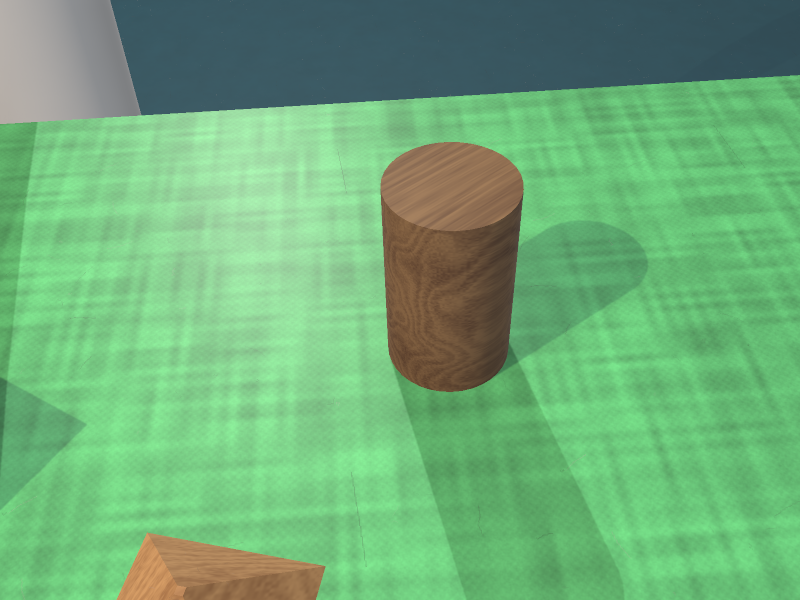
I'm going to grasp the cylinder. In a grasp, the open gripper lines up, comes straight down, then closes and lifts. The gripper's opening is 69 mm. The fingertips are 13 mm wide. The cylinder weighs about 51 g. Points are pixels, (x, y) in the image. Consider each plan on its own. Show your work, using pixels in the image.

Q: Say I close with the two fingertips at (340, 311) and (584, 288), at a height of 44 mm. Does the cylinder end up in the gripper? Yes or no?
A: Way in: clear.
The fingers overlap it by 23 mm from their tips.
They meet a corner or a slope.
That's too steep for friction to hold.
Answer: No

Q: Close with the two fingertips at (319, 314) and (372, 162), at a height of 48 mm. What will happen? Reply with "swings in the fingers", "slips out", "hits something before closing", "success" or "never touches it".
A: Way in: clear.
Between the pads: nothing. They close 4 mm to the side of it.
Answer: never touches it

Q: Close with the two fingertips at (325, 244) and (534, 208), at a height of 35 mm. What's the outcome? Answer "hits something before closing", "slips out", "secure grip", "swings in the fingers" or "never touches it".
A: Way in: clear.
The fingers overlap it by 32 mm from their tips.
They meet a corner or a slope.
That's too steep for friction to hold.
Answer: slips out
